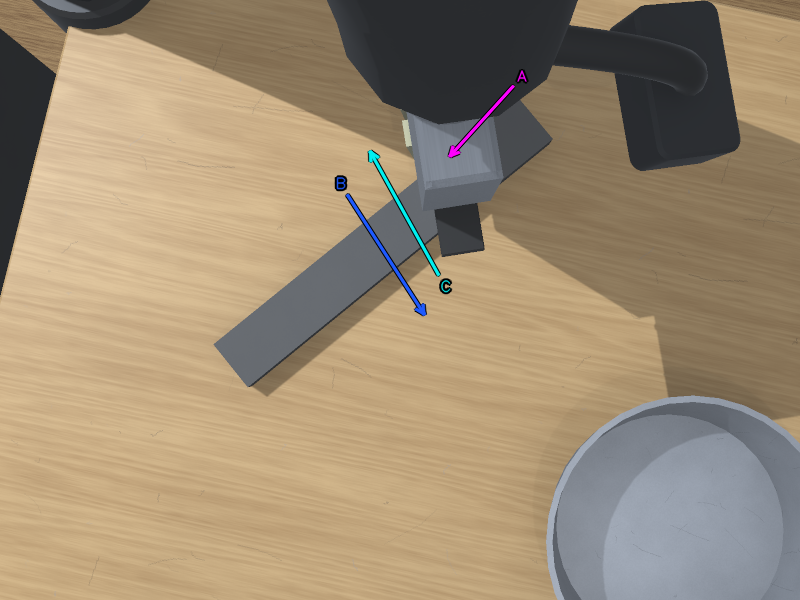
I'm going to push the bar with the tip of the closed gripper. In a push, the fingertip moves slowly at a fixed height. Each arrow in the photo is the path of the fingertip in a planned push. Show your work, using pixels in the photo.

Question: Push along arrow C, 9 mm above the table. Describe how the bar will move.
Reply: Center of mass: [384, 242]
Path: [438, 274] to [370, 152]
Looking along the push, its line passes 19 mm right of the center of mass.
Pushing on the right turns it counterclockwise.
Answer: It slides, and turns counterclockwise by about 35° (seen from above).
